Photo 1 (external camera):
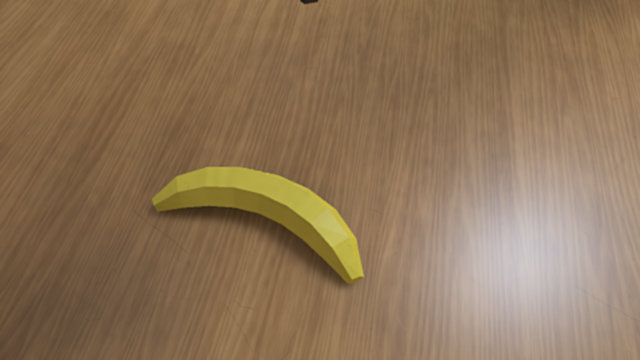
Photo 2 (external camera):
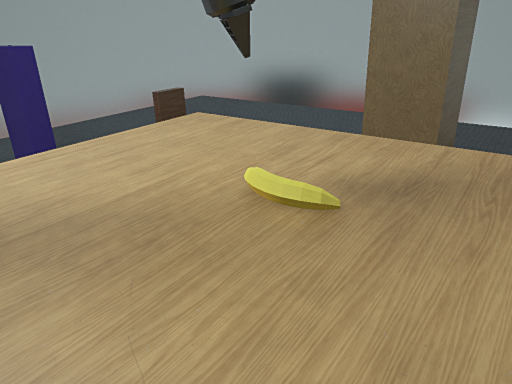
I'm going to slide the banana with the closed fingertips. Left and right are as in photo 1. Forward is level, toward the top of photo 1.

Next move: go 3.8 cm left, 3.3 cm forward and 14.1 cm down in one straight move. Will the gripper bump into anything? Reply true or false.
false
